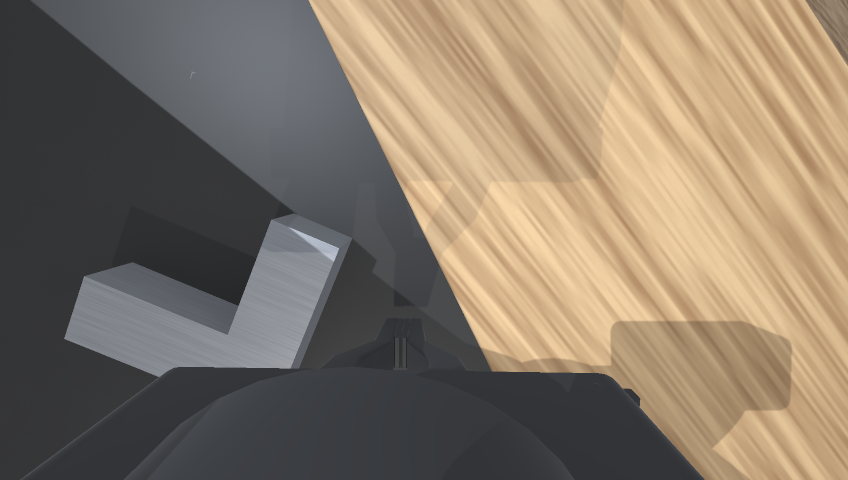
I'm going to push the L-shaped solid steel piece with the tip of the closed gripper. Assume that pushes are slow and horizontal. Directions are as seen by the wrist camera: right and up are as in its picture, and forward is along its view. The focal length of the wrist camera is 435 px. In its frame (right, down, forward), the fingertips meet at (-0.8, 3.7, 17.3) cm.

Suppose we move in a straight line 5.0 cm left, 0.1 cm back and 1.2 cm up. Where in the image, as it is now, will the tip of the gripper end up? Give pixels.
(278, 303)

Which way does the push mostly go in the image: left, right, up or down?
left

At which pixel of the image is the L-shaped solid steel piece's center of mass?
(231, 318)

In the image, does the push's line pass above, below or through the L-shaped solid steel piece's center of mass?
Above it

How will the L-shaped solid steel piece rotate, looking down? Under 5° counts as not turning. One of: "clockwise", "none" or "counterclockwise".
counterclockwise

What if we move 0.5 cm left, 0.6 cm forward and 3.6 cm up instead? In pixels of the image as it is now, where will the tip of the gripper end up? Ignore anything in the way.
(392, 242)
